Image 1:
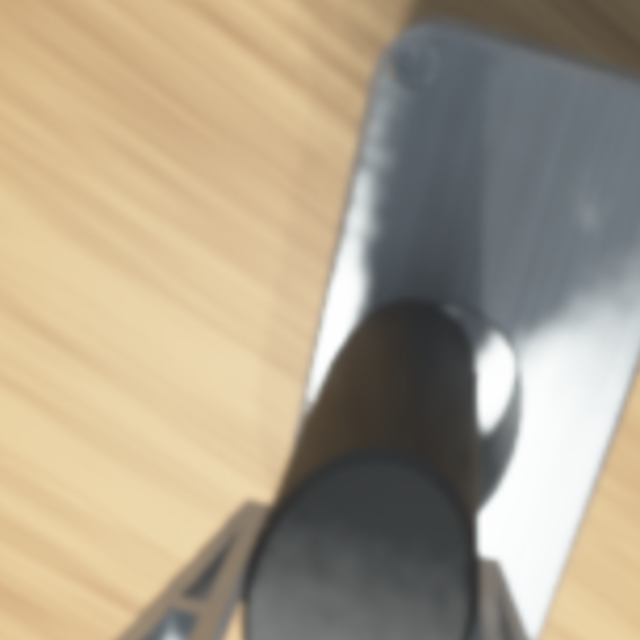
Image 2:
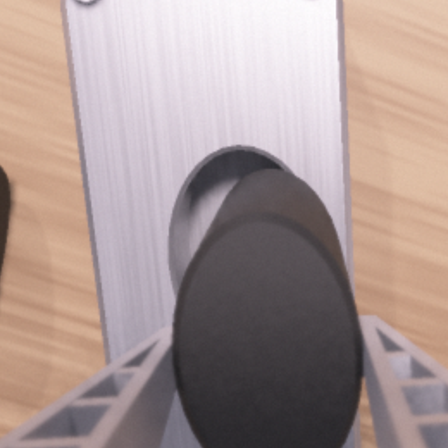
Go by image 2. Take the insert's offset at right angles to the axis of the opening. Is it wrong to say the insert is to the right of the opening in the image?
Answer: No
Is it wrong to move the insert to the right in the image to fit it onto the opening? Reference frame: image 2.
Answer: Yes
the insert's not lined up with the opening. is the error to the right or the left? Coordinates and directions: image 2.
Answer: to the right
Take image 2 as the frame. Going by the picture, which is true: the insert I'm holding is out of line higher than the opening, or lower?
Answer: lower
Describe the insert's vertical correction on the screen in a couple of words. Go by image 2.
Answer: Move it up
